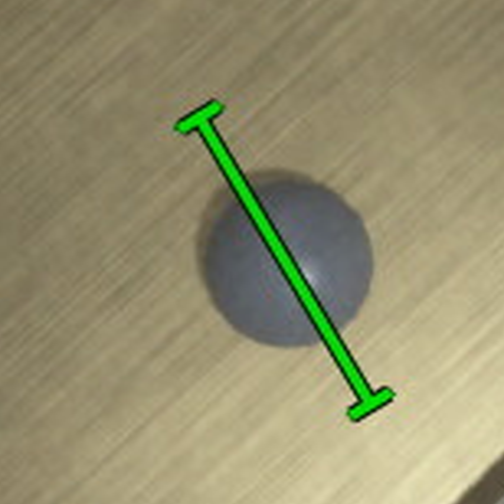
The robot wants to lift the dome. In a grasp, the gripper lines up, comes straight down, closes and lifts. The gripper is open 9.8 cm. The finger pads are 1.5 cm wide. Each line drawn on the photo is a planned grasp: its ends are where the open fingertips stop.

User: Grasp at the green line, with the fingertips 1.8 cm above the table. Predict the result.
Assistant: It slips out of the fingers as they lift.
